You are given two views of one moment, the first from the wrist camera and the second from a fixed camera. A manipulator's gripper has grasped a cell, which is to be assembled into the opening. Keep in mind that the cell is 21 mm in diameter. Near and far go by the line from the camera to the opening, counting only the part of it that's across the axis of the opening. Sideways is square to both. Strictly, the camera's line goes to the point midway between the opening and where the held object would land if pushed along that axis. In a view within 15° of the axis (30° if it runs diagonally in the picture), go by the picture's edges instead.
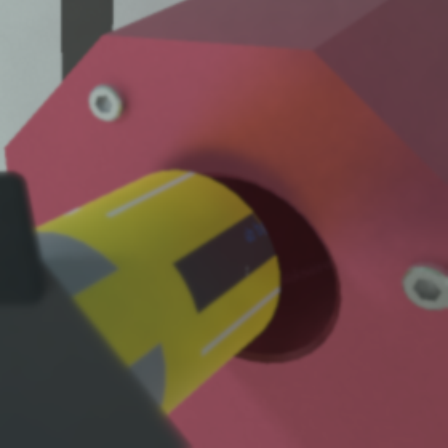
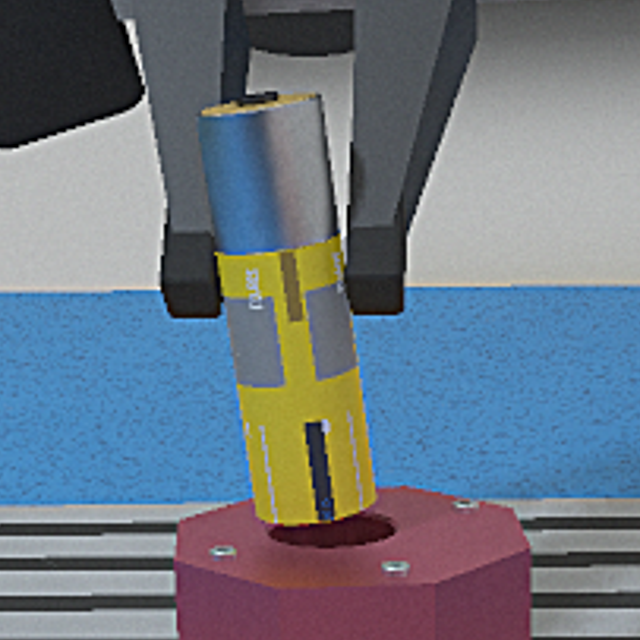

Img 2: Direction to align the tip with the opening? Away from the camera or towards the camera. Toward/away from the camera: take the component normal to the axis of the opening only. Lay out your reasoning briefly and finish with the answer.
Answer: Img 2: tip at (316, 506), opening at (331, 528)
Img 1: tip at (189, 258), opening at (234, 268)
Let g be the gap along the axis, d the offset away from img 2's camera, and s the offset to the right in img 2
s ≈ -2.6 mm
In img 2 it looks 3.8 mm out along the axis: 0.96 g + 0.28 d = 3.8
In img 1 it looks -4.1 mm across the axis (down is positive): 0.81 d + 0.59 s = -4.1
Solving: g = 4.9 mm, d = -3.2 mm
Answer: Away
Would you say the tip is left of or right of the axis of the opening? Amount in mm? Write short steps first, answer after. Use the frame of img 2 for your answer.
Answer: Tip at (316, 506), opening at (331, 528)
Gap along the axis ≈ 4.8 mm
Pushed straight in, it lands at (317, 533)
Its miss has a component of 14.9 px left
Scale that way ≈ 5.74 px/mm
Offset = 14.9 / 5.74 = 2.6 mm
Answer: 2.6 mm left
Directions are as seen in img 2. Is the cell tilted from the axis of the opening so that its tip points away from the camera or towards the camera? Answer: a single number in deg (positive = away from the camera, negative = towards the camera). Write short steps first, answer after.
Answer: If it were straight, the cell would be seen about 74° from end-on
It's seen about 73° from end-on
Its tail end leans 74 - 73 = 1° towards the camera, so its tip points away from the camera
Answer: 1
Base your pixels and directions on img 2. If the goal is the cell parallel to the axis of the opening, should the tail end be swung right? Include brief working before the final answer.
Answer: Tip at (316, 506)
50 mm back along its center line: (275, 222)
If it were straight, that would be at (306, 219)
The difference has a component of 31.7 px left
At about 6.0 px/mm, that's 31.7 / 6.0 = 5.3 mm
Its tail end leans asin(5.3 / 50) = 6° that way, so its tip points right
Answer: Yes
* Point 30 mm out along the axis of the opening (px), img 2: (326, 360)
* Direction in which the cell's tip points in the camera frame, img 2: [0.16, 0.95, 0.25]
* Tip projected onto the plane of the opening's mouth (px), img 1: (208, 242)
